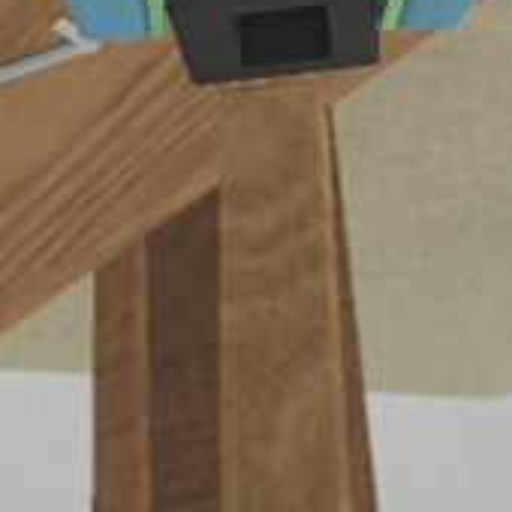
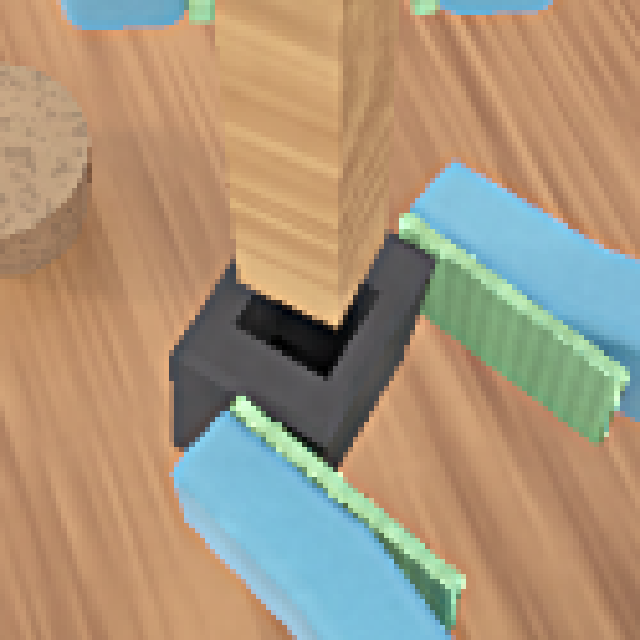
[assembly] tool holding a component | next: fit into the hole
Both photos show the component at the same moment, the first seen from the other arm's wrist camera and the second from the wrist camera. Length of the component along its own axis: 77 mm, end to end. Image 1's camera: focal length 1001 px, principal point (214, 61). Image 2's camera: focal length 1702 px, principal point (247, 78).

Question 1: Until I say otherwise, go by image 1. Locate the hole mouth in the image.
(282, 37)
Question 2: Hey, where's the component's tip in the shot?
(275, 103)
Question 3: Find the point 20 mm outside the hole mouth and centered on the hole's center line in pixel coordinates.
(294, 169)
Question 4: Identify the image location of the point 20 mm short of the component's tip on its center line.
(279, 252)
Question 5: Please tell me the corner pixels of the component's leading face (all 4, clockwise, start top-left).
(224, 89), (311, 80), (322, 116), (241, 123)
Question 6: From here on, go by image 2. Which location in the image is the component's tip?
(312, 262)
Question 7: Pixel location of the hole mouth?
(307, 308)
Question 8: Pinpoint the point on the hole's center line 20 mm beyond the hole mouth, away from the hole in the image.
(318, 245)
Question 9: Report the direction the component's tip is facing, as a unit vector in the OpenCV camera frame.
[0.04, 0.55, 0.83]
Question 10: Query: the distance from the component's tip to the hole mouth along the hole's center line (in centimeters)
0.95 cm
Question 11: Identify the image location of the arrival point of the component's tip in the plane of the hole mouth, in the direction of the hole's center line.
(306, 291)
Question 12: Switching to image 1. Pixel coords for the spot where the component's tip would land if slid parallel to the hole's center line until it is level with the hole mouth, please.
(270, 43)
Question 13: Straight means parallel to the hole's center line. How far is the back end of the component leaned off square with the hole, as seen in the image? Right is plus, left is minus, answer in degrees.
-2°
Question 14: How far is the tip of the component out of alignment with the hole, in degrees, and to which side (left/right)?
2 degrees, right
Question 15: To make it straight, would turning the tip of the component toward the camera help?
No
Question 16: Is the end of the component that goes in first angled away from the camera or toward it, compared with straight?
toward
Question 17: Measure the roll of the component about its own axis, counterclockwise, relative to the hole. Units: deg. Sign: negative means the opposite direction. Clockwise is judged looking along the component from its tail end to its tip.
3
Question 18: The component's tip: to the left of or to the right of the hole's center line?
left
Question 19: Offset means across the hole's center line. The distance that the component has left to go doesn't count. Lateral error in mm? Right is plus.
-1.7 mm
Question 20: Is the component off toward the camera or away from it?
away
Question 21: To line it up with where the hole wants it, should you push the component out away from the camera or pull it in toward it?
Pull in
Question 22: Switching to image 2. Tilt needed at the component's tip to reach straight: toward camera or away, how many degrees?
Away, 5°
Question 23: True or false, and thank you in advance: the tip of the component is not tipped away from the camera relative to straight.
True
